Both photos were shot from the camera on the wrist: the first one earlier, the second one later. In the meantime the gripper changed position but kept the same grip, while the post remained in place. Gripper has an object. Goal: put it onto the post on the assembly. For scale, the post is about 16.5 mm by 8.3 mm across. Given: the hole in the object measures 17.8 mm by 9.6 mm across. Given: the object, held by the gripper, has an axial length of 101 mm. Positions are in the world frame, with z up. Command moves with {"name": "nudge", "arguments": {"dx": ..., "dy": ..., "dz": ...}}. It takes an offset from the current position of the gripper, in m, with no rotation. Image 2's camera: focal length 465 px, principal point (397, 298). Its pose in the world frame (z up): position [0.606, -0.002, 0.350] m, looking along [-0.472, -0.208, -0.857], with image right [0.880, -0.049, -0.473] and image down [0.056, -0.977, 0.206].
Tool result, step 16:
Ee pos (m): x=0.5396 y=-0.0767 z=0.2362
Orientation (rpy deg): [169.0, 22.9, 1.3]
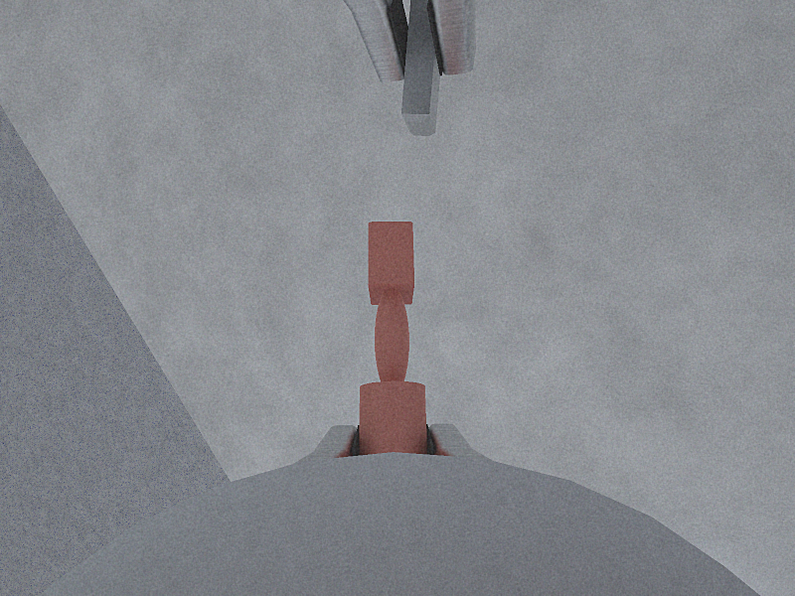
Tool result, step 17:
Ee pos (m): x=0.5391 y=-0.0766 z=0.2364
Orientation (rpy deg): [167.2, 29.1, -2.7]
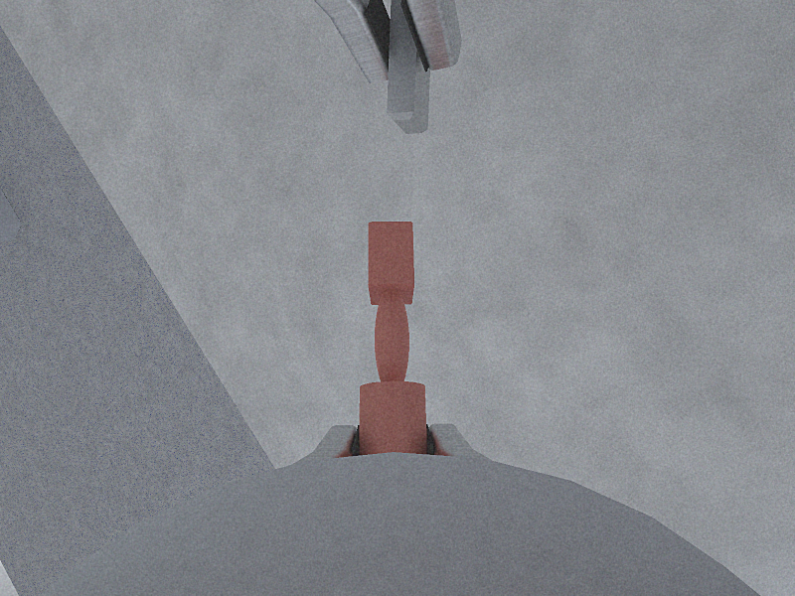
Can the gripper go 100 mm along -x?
{"name": "nudge", "arguments": {"dx": -0.1000, "dy": 0.0000, "dz": 0.0000}}
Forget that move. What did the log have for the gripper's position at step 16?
x=0.5396 y=-0.0767 z=0.2362
